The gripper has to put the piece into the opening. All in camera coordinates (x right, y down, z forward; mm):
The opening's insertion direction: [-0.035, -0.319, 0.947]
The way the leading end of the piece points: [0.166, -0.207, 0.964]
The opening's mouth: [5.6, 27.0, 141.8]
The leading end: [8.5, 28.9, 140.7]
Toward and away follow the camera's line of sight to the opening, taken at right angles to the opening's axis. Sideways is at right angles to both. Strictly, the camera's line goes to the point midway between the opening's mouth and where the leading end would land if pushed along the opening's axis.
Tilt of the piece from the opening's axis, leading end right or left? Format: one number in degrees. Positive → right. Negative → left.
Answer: 10
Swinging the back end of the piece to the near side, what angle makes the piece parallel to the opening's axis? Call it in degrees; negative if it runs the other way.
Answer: -8
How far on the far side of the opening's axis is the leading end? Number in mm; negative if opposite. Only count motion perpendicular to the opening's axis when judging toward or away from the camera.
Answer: 1.8
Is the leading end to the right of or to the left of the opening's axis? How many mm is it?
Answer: right, 2.6 mm
